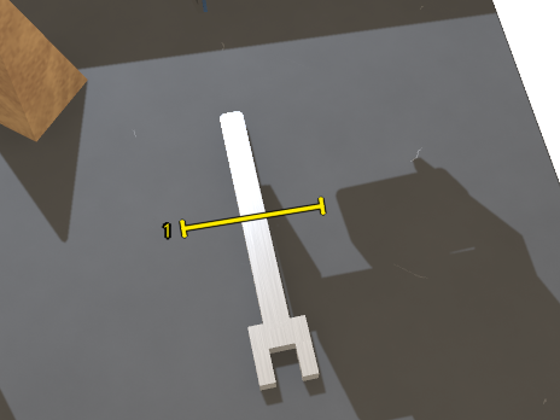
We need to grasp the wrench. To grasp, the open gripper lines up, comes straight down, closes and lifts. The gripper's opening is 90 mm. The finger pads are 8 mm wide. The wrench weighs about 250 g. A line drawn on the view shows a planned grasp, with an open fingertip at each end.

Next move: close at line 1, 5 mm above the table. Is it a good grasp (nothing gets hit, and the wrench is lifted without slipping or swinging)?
Yes
